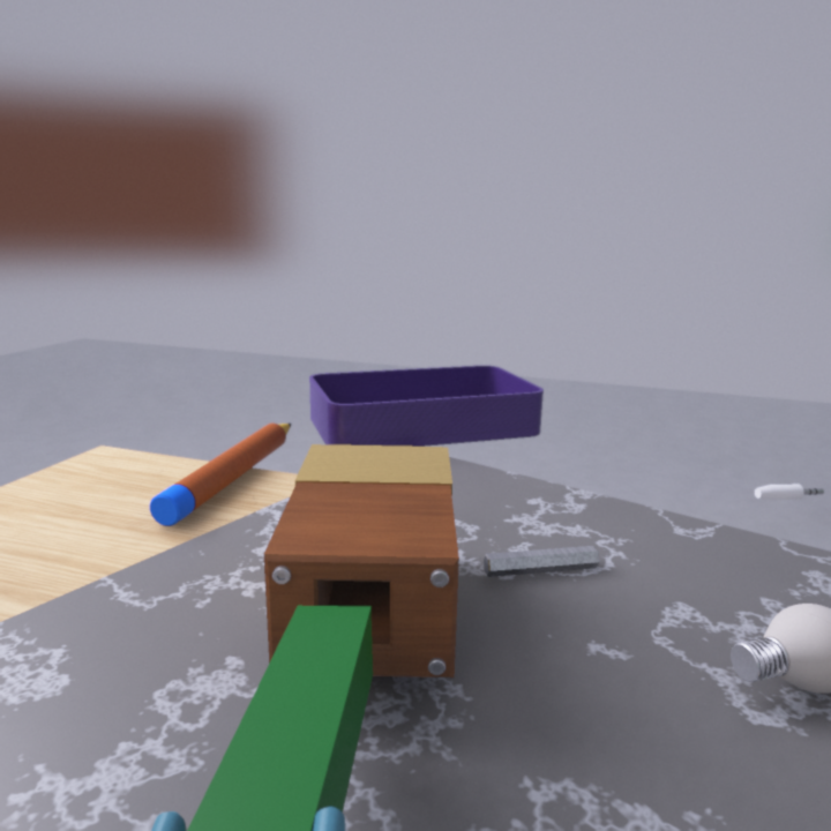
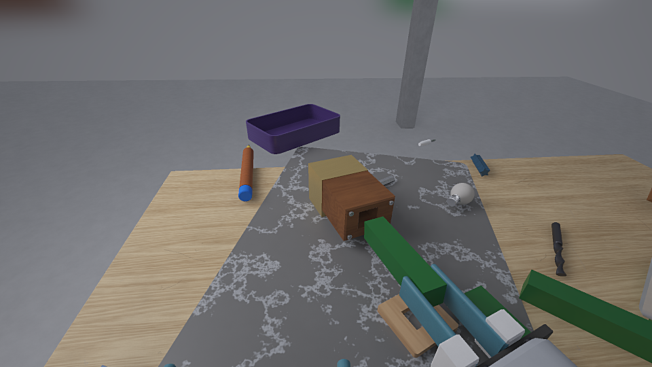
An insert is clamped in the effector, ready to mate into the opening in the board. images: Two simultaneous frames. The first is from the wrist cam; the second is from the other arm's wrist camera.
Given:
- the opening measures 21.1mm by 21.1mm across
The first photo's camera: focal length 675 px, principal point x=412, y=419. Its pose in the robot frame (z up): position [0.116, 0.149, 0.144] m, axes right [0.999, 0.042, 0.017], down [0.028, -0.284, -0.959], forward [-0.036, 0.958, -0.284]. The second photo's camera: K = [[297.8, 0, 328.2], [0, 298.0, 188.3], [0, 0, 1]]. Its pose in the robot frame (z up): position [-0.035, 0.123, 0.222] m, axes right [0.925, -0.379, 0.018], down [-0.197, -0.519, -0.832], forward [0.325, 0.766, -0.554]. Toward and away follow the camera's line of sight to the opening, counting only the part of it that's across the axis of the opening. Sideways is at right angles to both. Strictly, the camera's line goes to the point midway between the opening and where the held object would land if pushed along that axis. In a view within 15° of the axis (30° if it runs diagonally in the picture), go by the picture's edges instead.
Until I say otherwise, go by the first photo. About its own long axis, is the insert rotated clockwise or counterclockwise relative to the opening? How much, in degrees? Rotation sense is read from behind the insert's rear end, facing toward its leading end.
2 degrees counterclockwise

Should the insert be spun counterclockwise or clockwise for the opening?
Clockwise

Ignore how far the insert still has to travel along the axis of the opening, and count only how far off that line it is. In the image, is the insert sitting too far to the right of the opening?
No

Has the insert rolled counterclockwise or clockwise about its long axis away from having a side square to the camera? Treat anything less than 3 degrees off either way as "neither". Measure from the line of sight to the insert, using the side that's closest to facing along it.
counterclockwise

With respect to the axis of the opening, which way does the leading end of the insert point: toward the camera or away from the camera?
away

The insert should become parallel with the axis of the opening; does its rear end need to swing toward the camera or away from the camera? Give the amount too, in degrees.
4 degrees away

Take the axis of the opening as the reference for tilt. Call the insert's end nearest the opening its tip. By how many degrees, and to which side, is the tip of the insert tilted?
4° to the right
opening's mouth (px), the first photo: x=353, y=614
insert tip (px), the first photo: x=335, y=639
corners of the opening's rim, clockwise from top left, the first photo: x=317, y=581, x=390, y=583, x=389, y=646, x=318, y=645
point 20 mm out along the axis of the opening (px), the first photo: x=346, y=657
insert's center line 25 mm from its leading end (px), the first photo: x=316, y=696
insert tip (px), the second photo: x=373, y=227
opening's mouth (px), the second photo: x=368, y=218
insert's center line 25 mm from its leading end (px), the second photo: x=386, y=243
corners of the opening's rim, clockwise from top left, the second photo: x=359, y=212, x=378, y=207, x=376, y=224, x=358, y=229
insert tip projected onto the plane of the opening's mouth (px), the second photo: x=365, y=217
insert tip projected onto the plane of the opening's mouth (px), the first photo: x=341, y=608
